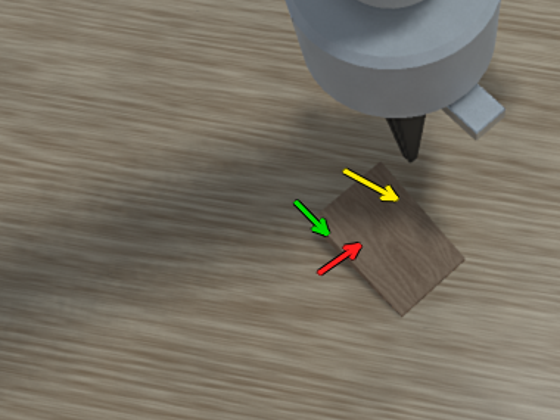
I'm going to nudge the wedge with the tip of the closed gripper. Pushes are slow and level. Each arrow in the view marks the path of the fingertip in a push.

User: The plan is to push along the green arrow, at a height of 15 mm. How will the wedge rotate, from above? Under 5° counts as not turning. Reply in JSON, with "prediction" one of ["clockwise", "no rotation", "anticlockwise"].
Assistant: {"prediction": "anticlockwise"}
